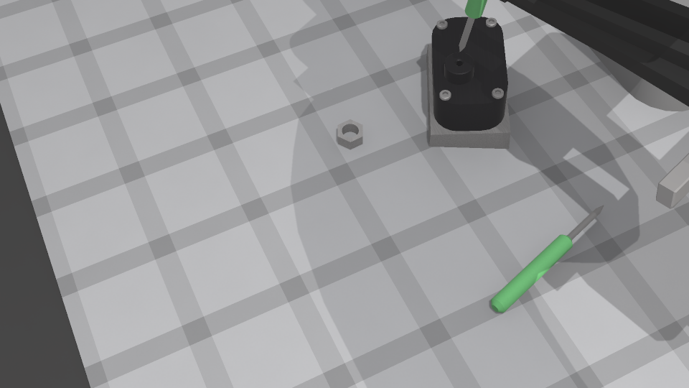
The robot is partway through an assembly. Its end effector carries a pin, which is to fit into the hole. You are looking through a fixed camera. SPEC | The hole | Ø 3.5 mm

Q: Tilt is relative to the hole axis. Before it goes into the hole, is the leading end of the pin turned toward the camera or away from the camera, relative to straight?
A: away
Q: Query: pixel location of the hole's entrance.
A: [459, 62]
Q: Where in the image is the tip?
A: [460, 51]
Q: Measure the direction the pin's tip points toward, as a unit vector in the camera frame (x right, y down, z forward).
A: [-0.07, 0.45, 0.89]
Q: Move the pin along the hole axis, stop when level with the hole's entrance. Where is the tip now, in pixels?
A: [459, 63]
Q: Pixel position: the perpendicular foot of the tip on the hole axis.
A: [459, 50]
